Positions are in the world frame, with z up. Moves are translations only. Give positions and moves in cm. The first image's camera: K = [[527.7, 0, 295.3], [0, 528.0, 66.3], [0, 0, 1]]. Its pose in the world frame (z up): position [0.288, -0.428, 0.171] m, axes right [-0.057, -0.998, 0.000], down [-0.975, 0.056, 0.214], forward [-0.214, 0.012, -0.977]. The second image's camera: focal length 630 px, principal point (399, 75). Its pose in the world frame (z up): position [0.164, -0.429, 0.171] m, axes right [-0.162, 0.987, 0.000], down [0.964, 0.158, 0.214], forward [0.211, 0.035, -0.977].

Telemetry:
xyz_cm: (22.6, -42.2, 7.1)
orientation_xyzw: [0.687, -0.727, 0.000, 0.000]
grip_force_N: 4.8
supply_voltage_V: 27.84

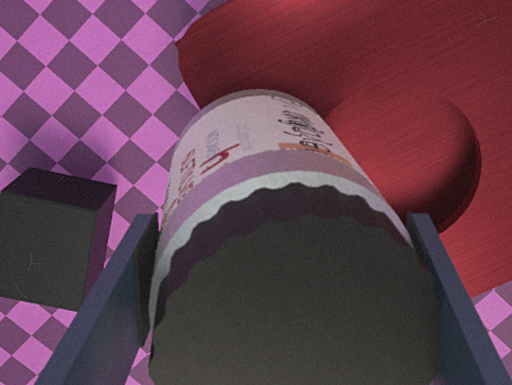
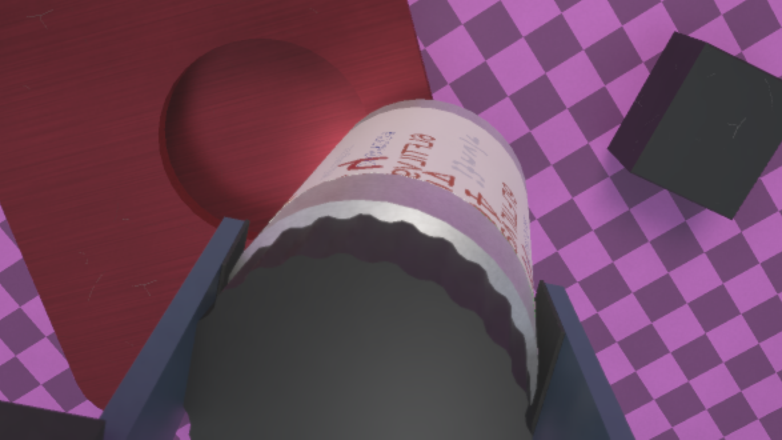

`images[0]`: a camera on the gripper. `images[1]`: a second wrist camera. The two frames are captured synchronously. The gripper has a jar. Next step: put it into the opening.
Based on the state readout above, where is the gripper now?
(22.6, -42.2, 7.1)

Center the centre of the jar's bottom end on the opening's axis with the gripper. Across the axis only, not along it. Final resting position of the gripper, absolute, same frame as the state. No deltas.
(22.1, -46.4, 7.1)

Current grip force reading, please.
4.8 N

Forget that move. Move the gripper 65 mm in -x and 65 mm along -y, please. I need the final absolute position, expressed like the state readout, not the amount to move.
(16.1, -48.7, 7.1)
